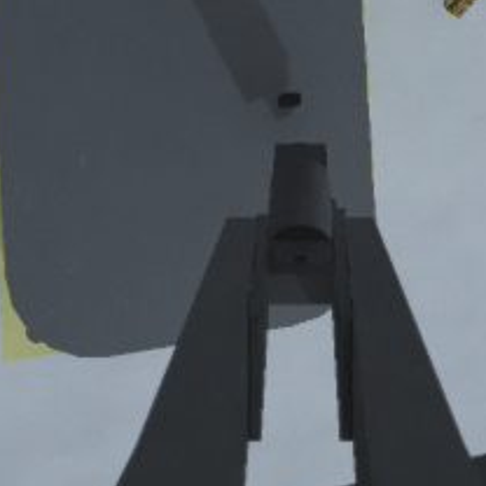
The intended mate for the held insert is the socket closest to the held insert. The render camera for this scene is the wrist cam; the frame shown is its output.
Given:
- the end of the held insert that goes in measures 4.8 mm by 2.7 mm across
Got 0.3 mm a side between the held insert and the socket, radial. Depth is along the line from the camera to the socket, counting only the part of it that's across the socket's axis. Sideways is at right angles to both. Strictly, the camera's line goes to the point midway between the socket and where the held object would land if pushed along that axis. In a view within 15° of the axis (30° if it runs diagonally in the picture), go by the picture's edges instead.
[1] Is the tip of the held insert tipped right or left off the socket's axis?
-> Right
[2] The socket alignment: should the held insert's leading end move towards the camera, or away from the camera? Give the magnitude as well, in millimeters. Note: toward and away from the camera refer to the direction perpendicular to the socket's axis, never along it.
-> 8 mm towards
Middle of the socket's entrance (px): [289, 100]
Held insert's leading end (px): [300, 148]
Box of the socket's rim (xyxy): [277, 91, 301, 108]
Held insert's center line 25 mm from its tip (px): [300, 200]
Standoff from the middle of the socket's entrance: 5 mm
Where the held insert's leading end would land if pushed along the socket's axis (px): [296, 141]
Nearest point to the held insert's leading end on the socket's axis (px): [293, 107]
